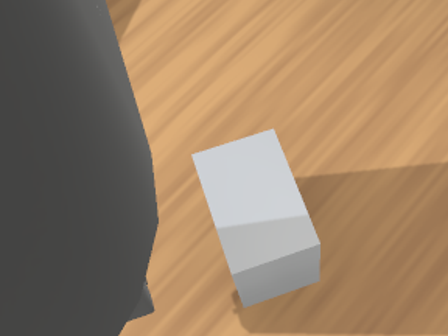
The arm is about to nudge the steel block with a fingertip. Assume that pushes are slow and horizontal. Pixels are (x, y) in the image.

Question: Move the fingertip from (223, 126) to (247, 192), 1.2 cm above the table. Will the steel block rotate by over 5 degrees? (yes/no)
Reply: no
